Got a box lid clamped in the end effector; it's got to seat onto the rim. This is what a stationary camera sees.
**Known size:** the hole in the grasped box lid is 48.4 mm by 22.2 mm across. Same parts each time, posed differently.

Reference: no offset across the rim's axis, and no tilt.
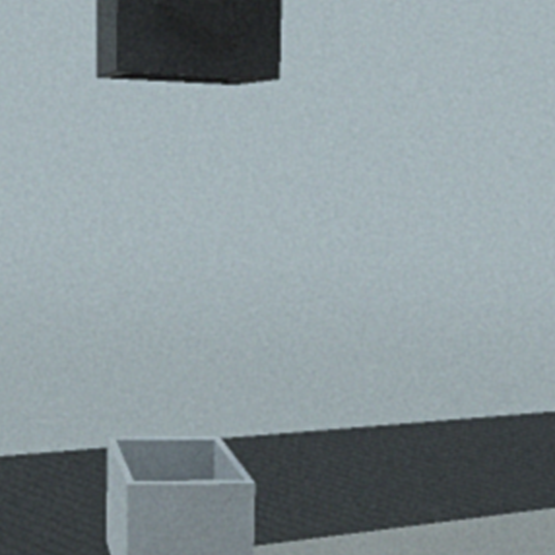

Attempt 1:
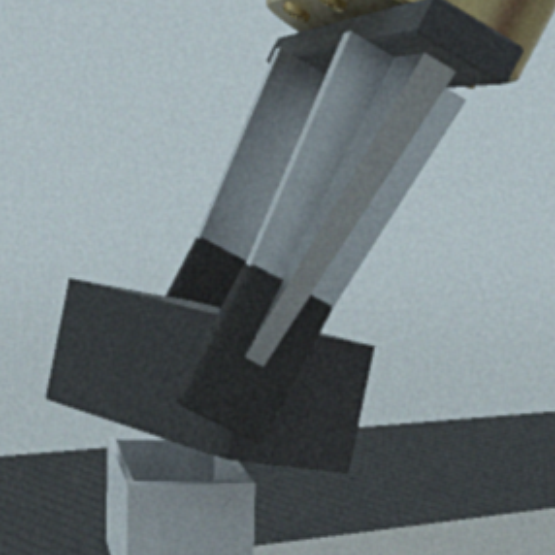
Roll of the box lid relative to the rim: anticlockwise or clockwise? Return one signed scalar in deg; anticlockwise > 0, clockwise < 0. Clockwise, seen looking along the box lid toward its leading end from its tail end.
30

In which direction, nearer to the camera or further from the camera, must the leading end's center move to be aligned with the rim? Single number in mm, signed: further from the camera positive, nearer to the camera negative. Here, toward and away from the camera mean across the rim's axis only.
15.9
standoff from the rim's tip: 6.9 mm

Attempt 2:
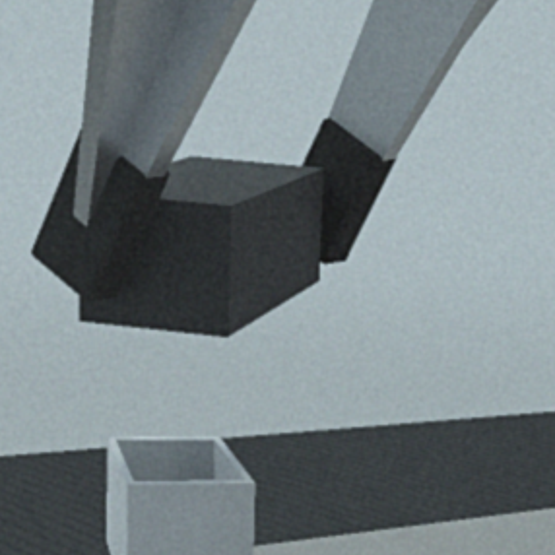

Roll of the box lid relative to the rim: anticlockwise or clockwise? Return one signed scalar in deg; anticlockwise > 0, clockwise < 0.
-27

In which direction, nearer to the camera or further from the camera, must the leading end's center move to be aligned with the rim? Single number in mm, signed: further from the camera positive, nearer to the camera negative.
-0.9
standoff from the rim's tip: 28.6 mm

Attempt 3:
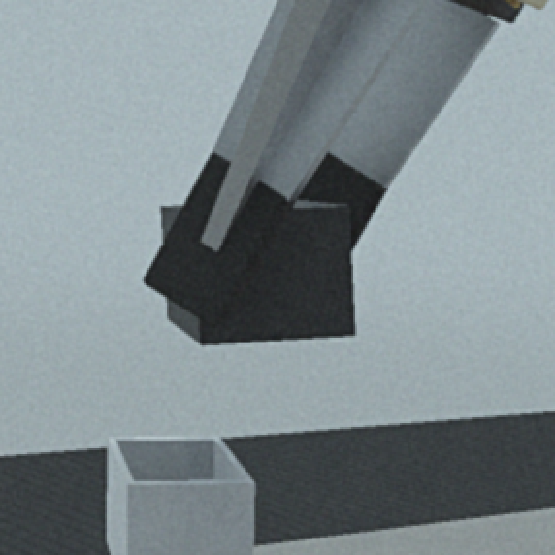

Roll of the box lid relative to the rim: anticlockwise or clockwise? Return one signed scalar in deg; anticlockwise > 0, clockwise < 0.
0

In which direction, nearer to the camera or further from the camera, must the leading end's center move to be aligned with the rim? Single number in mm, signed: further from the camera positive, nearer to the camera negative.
-1.1
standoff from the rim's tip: 24.0 mm

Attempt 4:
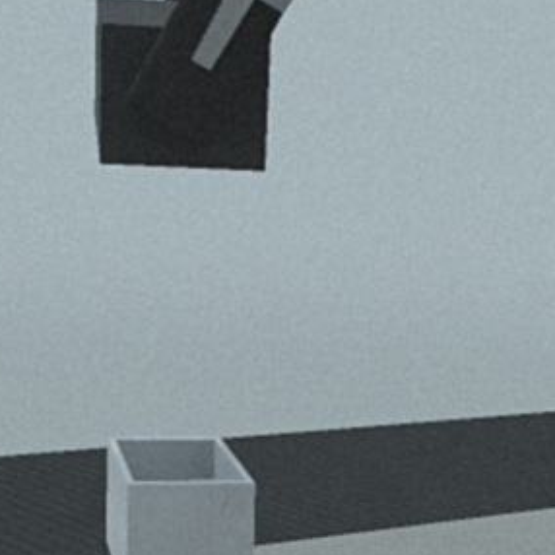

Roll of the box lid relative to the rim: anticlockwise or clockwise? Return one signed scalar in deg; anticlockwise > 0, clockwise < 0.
-3

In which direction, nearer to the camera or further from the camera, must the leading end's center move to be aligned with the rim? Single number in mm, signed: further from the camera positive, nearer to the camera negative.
4.6
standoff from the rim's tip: 56.3 mm

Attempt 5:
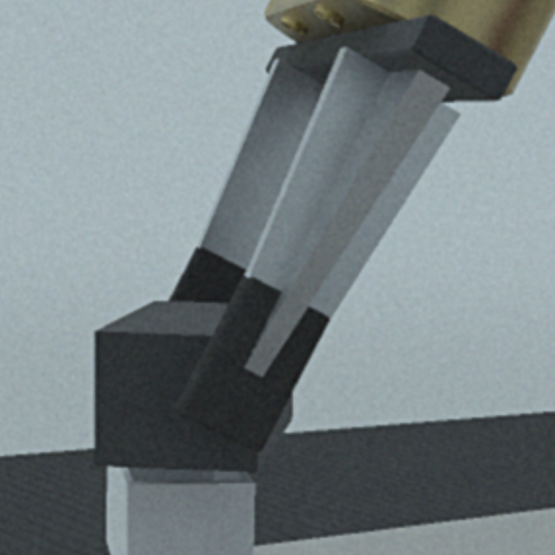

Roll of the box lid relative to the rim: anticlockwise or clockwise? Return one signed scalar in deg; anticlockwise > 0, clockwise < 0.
-16

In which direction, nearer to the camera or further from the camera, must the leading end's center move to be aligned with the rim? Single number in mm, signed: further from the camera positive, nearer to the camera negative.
10.6
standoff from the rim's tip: 4.9 mm

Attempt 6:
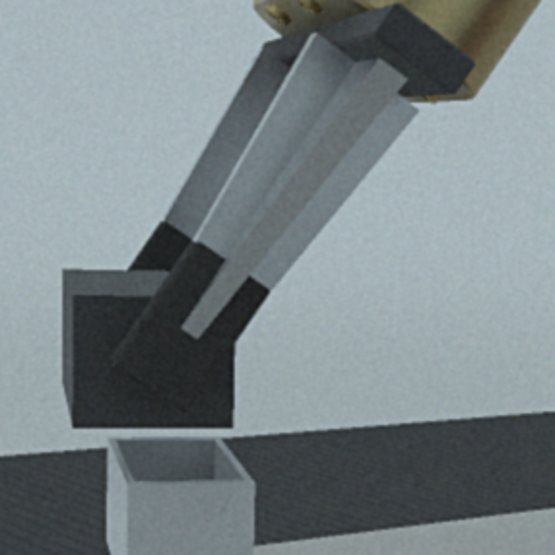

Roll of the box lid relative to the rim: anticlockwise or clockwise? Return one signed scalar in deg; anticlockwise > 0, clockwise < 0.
-1

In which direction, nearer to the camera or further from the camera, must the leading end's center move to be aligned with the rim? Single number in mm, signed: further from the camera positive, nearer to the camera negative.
1.9
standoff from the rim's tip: 9.9 mm
